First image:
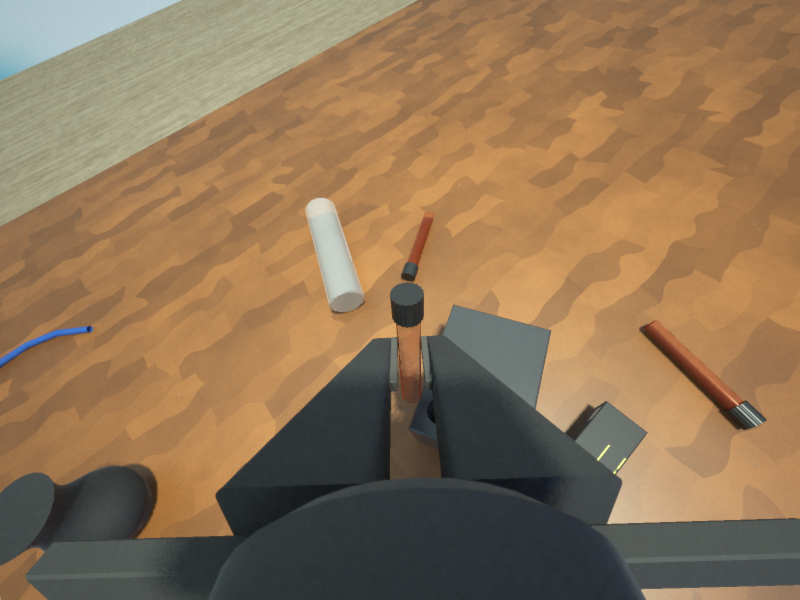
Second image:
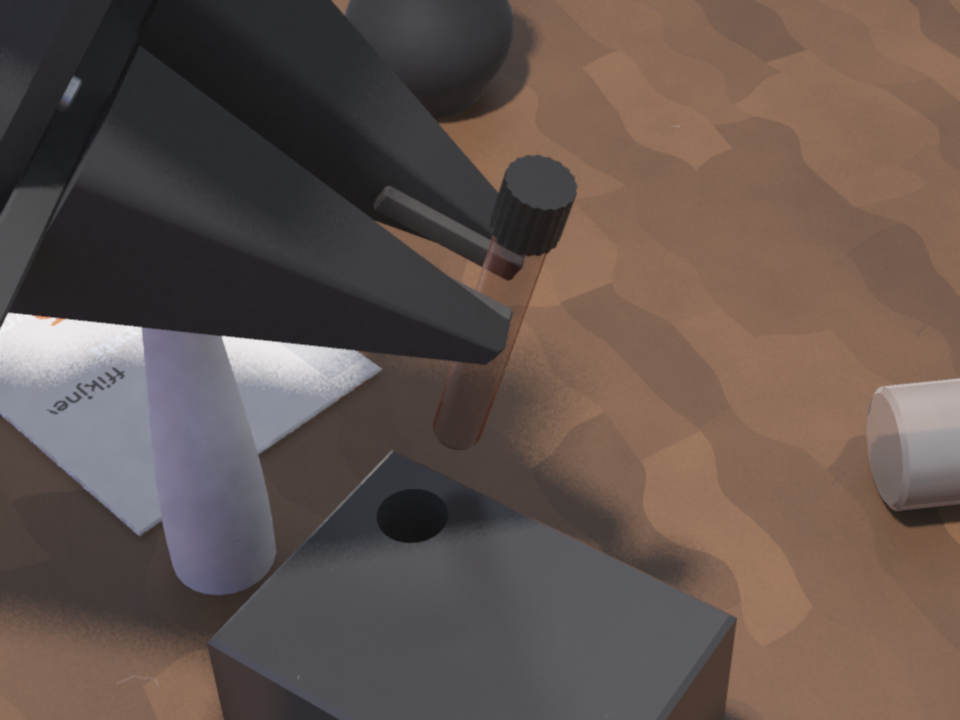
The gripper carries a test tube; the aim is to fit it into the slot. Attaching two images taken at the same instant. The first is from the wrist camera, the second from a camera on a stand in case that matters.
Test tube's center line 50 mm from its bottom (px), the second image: [519, 245]
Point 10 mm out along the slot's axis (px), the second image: [409, 476]
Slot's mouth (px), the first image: [440, 411]
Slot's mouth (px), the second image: [412, 515]
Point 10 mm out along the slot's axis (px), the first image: [439, 406]
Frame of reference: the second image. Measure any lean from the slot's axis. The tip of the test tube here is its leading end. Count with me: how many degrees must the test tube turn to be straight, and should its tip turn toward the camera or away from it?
10 degrees, toward the camera.
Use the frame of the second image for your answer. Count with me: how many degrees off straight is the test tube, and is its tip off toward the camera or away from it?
10 degrees, away from the camera.
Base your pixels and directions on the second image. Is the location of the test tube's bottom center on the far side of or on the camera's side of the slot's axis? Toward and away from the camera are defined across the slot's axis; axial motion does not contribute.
Far side
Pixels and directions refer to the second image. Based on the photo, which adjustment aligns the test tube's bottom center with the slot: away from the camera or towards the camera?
Towards
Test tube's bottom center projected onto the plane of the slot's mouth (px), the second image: [458, 468]
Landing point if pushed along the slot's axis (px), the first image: [414, 400]
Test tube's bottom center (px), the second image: [456, 431]
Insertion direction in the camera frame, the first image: [0.15, 0.51, 0.85]
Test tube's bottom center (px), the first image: [411, 395]
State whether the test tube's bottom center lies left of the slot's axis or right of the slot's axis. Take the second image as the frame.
Right
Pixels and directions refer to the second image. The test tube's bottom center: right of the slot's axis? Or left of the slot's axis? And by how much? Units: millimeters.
Right, 8.6 mm
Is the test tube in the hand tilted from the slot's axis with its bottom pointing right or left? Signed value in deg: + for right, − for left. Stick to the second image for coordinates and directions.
-12
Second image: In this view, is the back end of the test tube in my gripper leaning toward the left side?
No
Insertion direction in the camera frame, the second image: [0.02, 0.72, 0.69]
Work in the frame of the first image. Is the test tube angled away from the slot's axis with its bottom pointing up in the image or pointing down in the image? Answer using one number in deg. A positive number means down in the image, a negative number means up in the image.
+15
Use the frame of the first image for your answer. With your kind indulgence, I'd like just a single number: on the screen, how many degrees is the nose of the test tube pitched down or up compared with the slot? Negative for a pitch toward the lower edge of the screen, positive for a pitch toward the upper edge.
-15°
